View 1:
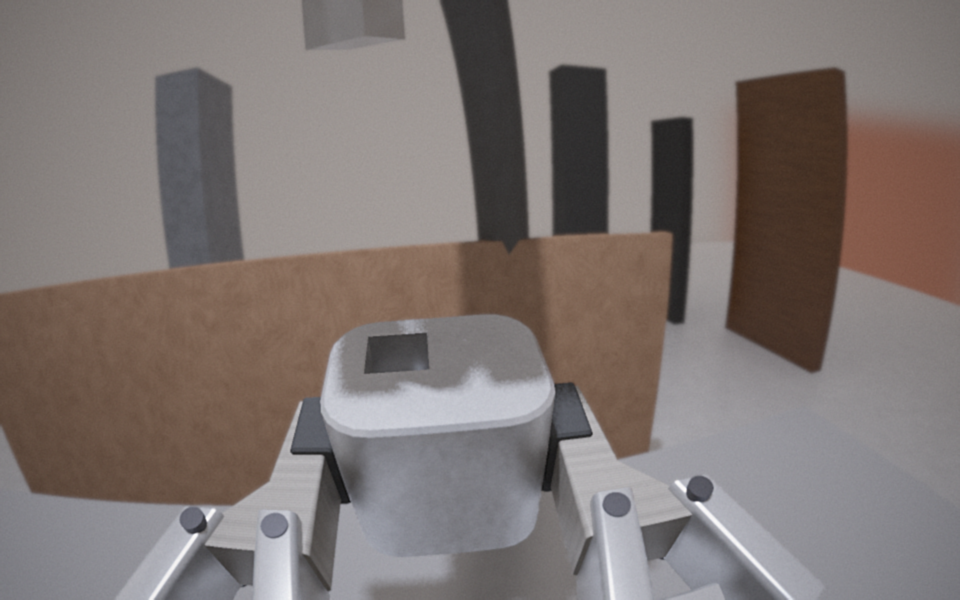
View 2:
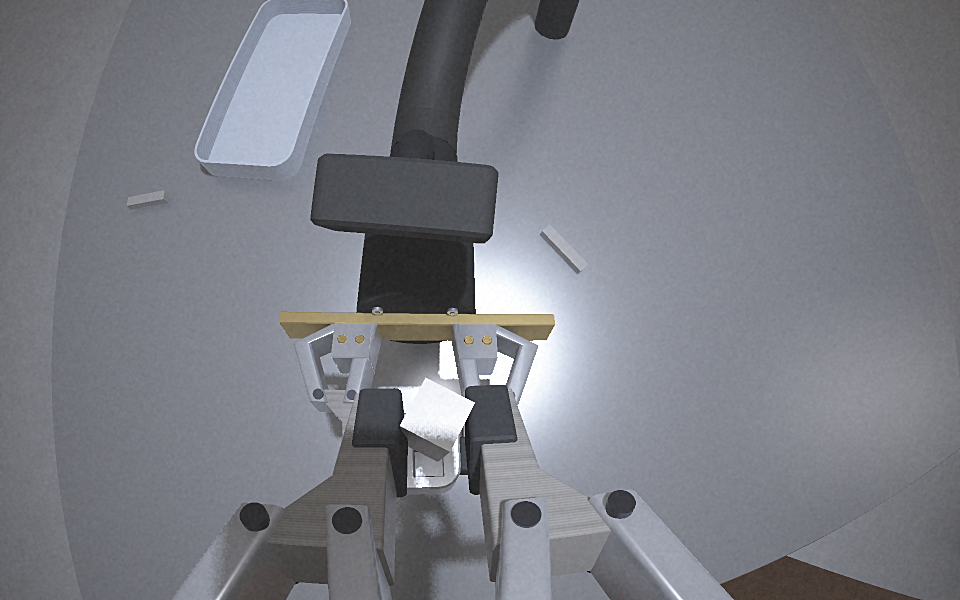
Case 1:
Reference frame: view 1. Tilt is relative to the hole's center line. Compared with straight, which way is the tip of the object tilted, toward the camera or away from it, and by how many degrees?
Toward the camera, 5°
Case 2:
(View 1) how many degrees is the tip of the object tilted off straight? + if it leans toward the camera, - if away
+5°
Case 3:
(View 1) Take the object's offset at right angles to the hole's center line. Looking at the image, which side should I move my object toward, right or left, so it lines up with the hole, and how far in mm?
Right, 1.7 mm
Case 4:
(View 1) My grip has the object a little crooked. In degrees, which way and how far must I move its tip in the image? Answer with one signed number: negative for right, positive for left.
2°
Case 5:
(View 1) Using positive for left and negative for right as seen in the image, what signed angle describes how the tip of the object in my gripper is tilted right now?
-2°
